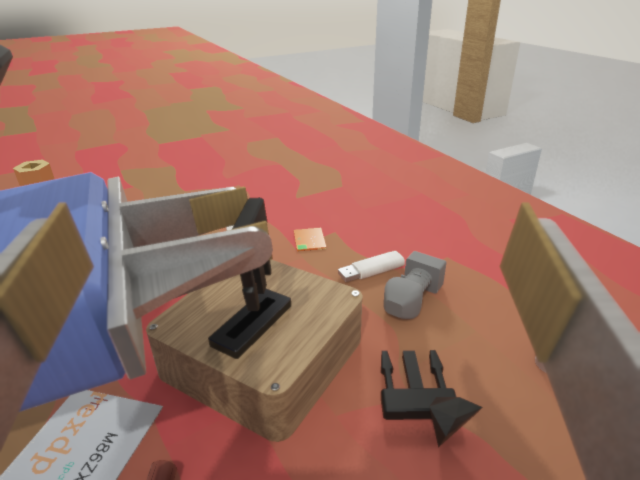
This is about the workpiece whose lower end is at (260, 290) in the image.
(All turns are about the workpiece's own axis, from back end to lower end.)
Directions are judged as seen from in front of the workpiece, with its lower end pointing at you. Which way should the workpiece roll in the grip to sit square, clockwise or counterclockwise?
clockwise
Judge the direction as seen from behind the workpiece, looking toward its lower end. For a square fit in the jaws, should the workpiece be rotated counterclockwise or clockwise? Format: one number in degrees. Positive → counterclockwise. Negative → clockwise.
+28
